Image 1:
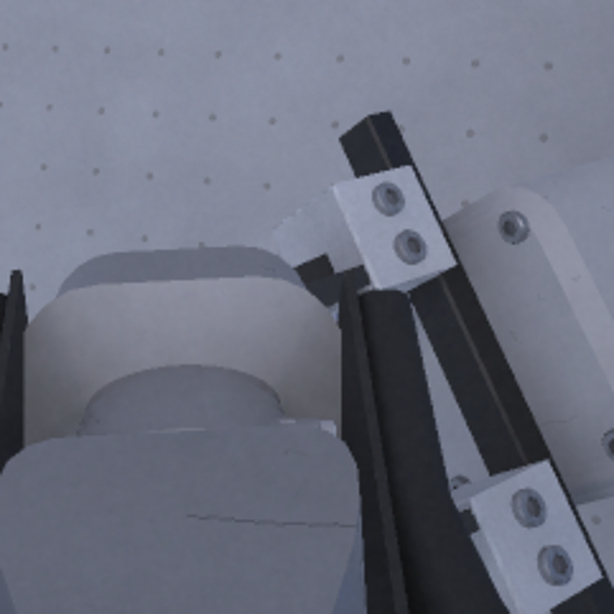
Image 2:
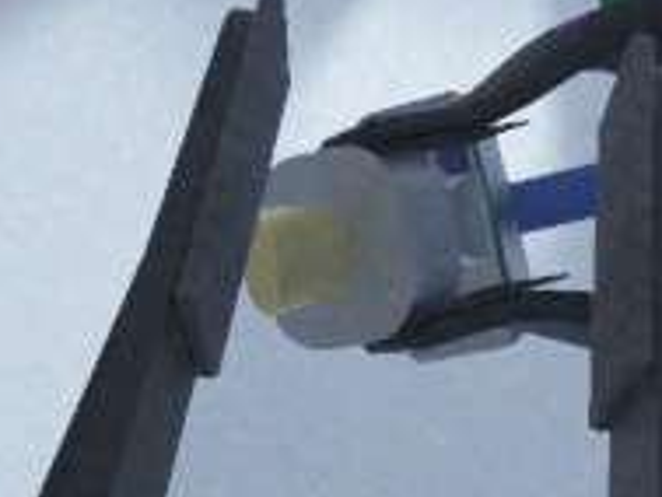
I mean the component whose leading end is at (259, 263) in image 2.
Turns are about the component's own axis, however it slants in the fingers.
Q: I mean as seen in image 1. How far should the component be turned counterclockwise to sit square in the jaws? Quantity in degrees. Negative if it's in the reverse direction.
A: -3

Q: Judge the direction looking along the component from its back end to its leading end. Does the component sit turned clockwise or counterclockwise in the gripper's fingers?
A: counterclockwise
